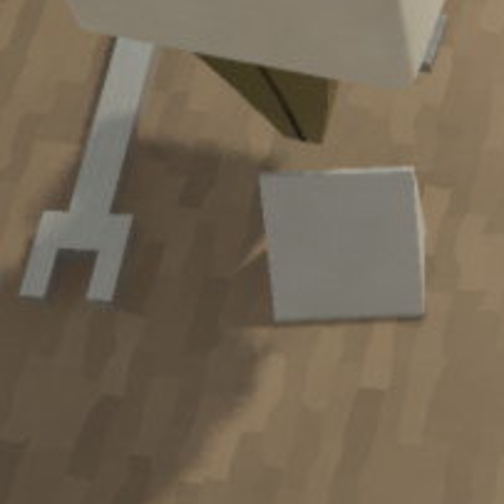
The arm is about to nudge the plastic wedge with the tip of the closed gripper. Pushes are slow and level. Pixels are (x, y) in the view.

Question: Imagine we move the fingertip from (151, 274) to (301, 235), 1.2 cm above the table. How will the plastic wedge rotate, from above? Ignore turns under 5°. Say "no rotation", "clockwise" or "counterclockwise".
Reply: clockwise
